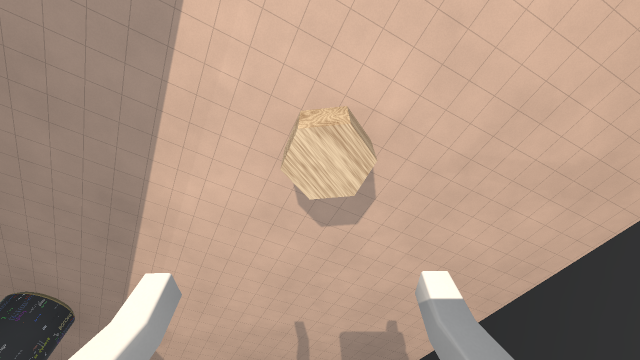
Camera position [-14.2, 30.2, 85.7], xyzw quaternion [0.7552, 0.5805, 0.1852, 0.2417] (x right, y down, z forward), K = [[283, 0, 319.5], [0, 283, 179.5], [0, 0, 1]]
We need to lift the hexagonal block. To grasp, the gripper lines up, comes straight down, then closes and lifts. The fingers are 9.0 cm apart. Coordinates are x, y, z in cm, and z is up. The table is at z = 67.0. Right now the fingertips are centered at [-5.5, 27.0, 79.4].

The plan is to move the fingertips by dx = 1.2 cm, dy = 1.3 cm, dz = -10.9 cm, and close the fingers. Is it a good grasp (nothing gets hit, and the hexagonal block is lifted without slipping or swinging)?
Yes

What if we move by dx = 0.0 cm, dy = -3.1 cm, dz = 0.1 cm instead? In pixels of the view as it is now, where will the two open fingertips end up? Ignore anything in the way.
[103, 300] and [335, 299]

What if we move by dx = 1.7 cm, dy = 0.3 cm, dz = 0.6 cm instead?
[201, 322] and [431, 321]

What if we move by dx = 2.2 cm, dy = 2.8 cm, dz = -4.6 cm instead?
[281, 225] and [450, 223]

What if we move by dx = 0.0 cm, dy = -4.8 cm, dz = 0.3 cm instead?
[64, 311] and [294, 309]

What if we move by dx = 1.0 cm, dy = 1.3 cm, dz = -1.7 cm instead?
[232, 257] and [439, 256]

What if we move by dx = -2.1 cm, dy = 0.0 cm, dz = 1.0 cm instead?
[126, 272] and [422, 269]

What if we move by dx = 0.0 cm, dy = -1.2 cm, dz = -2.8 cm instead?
[179, 235] and [374, 233]
